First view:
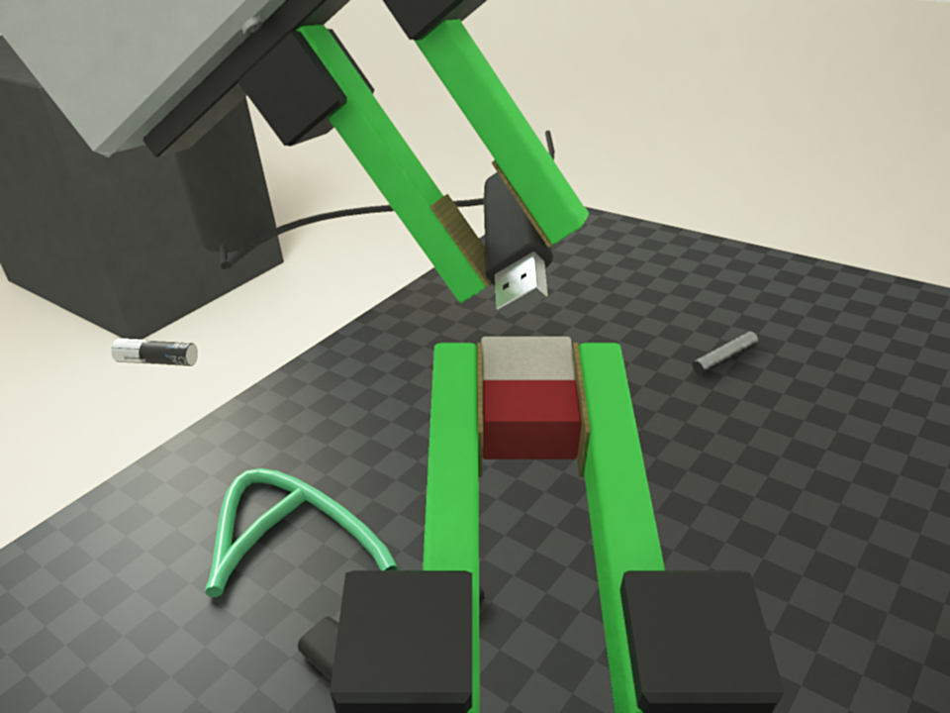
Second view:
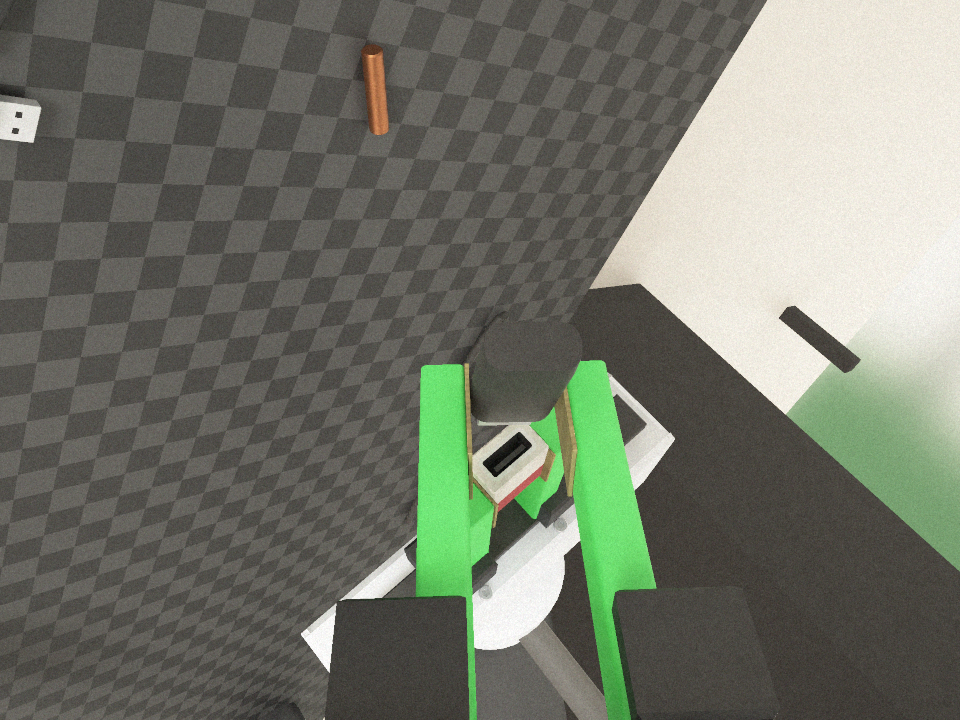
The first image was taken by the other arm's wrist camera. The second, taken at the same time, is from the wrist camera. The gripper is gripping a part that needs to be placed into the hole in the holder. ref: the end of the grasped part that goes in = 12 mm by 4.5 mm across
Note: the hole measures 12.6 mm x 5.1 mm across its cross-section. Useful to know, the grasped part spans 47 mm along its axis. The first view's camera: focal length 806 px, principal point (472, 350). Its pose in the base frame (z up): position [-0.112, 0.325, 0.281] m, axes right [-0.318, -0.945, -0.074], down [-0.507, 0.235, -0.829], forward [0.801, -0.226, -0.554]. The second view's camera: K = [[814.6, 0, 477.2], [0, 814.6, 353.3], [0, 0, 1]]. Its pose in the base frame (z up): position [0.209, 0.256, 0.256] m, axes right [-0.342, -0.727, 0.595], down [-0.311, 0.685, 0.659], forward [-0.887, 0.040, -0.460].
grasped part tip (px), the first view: (521, 303)
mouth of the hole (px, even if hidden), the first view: (525, 354)
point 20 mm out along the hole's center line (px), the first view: (520, 295)
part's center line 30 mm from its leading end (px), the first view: (515, 219)
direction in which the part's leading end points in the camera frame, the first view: [0.01, 0.76, -0.65]
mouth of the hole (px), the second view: (507, 454)
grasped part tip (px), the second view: (503, 415)
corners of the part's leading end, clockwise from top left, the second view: (476, 406), (529, 405), (530, 425), (477, 425)
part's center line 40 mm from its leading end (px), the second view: (527, 359)
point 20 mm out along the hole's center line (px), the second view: (511, 427)
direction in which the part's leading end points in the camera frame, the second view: [-0.08, 0.32, 0.94]
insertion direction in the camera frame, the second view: [-0.01, 0.41, 0.91]
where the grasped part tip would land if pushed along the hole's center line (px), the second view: (500, 444)
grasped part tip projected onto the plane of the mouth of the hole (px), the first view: (526, 365)

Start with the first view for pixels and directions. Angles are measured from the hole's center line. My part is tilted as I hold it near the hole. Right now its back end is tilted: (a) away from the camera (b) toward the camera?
b

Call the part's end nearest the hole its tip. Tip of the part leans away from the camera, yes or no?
Yes

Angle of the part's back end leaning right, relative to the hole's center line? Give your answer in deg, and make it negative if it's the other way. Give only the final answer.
0

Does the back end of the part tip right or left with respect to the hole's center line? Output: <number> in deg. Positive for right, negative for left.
0

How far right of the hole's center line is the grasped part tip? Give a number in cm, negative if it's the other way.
0.01

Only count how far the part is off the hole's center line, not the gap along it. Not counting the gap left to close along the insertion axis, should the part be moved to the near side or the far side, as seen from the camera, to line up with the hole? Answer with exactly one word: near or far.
near

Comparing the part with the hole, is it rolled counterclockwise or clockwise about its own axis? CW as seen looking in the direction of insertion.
clockwise
